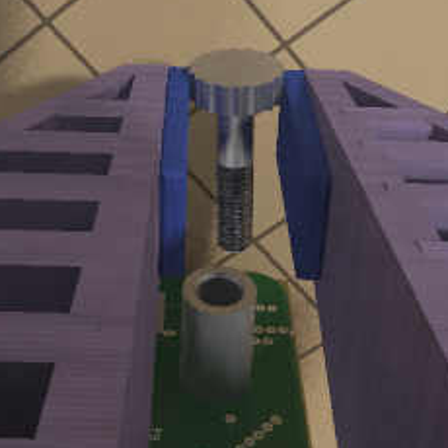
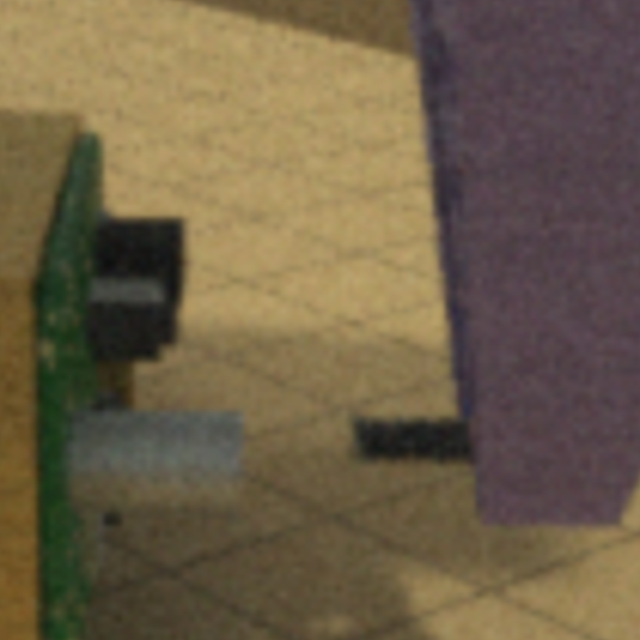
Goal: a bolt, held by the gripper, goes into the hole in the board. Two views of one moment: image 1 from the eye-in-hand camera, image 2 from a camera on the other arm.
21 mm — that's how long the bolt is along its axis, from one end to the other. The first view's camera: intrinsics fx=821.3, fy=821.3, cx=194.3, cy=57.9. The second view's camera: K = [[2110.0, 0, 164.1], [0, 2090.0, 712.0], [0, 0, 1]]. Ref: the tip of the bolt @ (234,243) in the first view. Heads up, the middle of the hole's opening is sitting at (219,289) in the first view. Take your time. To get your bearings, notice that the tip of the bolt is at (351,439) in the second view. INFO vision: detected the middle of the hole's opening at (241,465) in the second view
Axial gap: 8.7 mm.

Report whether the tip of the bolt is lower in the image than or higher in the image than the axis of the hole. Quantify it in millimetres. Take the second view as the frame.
higher, 2 mm
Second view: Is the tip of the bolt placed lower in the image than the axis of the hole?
no
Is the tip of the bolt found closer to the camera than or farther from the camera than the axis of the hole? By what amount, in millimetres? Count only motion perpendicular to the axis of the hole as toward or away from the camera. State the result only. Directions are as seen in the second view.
closer, 2 mm
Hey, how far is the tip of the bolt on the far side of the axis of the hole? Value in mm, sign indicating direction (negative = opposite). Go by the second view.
-2
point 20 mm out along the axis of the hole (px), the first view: (226,138)
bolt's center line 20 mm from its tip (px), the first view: (236,76)
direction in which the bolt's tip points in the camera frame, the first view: [0.01, 0.92, 0.40]
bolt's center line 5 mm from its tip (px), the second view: (413,440)
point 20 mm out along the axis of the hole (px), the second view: (487,471)
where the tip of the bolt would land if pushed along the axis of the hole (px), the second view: (242,436)
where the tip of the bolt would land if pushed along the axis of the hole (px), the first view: (230,306)
